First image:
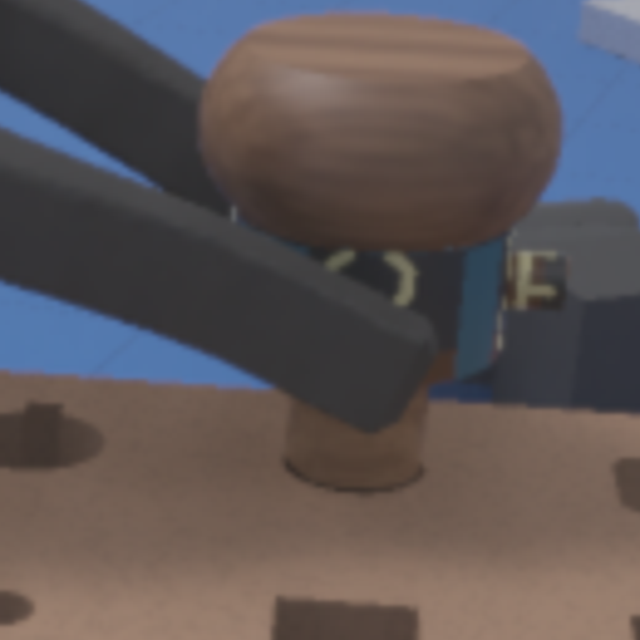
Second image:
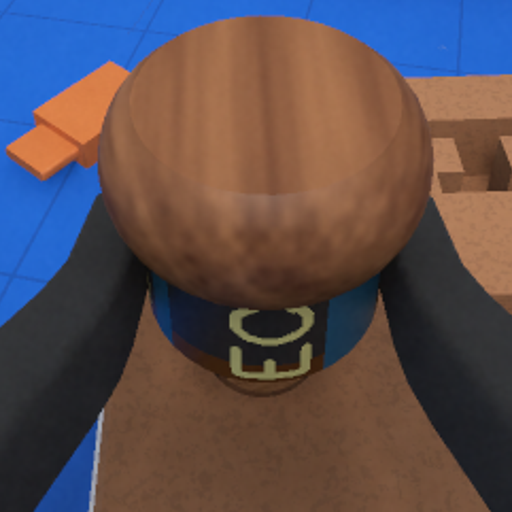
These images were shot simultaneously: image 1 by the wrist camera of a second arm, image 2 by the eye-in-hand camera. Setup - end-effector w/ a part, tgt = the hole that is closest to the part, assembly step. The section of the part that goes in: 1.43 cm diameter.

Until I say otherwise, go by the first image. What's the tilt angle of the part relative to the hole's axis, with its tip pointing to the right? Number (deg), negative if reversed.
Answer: 0

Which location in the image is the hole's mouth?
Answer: (354, 463)

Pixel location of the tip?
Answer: (353, 460)

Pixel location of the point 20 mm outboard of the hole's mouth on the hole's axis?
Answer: (369, 281)

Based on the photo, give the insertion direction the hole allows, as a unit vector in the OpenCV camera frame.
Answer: [-0.04, 0.89, 0.45]

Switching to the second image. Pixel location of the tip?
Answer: (262, 344)

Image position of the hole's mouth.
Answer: (261, 345)

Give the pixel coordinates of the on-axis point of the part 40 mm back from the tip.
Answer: (265, 117)

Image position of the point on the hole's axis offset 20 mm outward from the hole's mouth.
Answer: (261, 245)

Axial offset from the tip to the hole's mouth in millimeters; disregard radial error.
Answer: 0.4 mm

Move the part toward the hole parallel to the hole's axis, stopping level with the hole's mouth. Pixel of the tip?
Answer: (262, 346)

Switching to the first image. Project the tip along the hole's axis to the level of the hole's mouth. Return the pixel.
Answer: (352, 464)
